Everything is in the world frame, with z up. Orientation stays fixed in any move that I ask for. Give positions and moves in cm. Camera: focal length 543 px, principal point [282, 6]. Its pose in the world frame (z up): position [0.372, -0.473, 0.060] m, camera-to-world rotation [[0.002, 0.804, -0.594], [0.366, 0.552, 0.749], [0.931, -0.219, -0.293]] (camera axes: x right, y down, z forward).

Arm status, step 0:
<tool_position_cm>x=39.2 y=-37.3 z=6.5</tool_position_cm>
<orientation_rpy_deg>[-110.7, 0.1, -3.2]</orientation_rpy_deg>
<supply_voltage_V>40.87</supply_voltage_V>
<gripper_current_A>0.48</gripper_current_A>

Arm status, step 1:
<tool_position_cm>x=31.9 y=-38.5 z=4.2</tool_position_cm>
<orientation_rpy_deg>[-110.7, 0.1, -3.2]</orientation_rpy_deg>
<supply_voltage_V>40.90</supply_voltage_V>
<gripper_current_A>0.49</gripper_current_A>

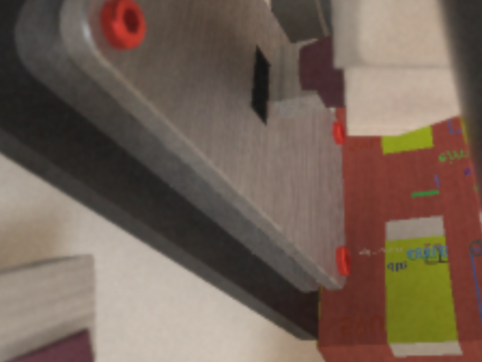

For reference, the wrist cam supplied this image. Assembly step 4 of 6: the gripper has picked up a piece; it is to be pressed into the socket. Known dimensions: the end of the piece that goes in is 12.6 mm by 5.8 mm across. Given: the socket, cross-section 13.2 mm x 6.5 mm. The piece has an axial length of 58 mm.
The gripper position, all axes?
x=31.9 y=-38.5 z=4.2
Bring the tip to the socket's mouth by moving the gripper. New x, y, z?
x=32.1 y=-38.8 z=4.0
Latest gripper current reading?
0.49 A
